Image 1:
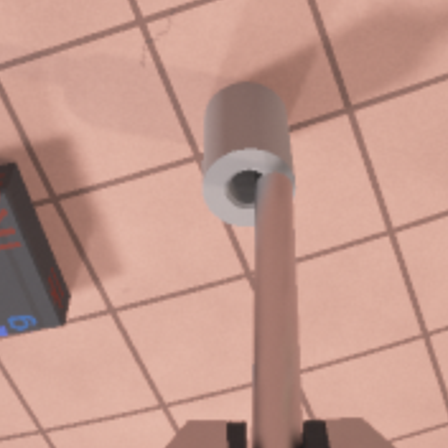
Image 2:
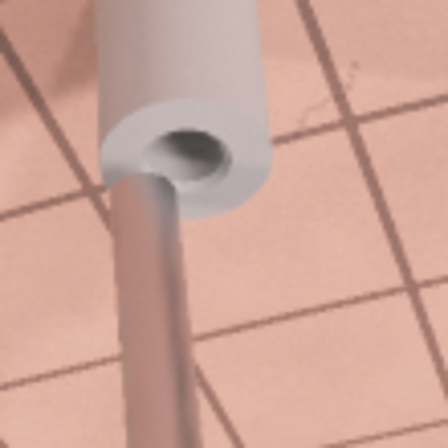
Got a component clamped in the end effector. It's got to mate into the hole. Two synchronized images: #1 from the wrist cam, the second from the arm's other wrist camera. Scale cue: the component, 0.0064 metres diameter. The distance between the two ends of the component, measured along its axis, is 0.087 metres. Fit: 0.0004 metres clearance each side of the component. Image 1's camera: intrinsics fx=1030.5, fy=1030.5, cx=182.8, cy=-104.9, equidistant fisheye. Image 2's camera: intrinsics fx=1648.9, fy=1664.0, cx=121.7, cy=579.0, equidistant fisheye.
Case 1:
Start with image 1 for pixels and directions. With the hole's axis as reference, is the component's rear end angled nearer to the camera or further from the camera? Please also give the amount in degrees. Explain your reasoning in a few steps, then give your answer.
If it were straight, the component would be seen about 33° from end-on
It's seen about 32° from end-on
Its rear end leans 33 - 32 = 1° nearer to the camera, so its tip points further from the camera
Answer: nearer, 1°
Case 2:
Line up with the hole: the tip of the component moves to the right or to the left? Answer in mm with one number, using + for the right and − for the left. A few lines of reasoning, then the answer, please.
Tip at (273, 188), hole at (249, 189)
Gap along the axis ≈ 2.5 mm
Pushed straight in, it lands at (273, 180)
Its miss has a component of 24.5 px to the right
Scale that way ≈ 5.77 px/mm
Offset = 24.5 / 5.77 = 4.2 mm
Answer: -4.2
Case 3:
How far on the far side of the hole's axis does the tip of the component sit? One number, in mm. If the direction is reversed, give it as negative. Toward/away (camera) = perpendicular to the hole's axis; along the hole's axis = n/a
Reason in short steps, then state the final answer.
Image 1: tip at (273, 188), hole at (249, 189)
Image 2: tip at (142, 196), hole at (186, 161)
Let g be the gap along the axis, d the offset away from image 1's camera, and s the offset to the right in image 1
s ≈ 4.3 mm
In image 1 it looks 0.1 mm out along the axis: 0.54 g + 0.84 d - 0.02 s = 0.1
In image 2 it looks 2.9 mm out along the axis: 0.72 g - 0.69 d + 0.02 s = 2.9
Solving: g = 2.5 mm, d = -1.4 mm
Answer: -1.4
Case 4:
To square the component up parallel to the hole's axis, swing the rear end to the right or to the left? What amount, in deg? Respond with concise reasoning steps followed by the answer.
Tip at (273, 188)
50 mm back along its center line: (276, 388)
If it were straight, that would be at (291, 389)
The difference has a component of 14.3 px to the left
At about 7.72 px/mm, that's 14.3 / 7.72 = 1.9 mm
Its rear end leans asin(1.9 / 50) = 2° that way, so its tip points to the right
Answer: right, 2°
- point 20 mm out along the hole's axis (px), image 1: (252, 256)
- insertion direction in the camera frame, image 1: [0.03, -0.28, 0.96]
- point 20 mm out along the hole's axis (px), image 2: (196, 330)
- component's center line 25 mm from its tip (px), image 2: (162, 416)
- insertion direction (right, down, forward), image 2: [-0.02, -0.87, 0.49]
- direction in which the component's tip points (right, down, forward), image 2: [-0.06, -0.87, 0.49]
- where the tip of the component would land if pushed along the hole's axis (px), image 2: (142, 176)
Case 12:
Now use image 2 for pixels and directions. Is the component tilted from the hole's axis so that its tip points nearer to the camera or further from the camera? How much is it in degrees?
0°
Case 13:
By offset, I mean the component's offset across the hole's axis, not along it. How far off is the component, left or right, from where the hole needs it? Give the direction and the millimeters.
4.2 mm left
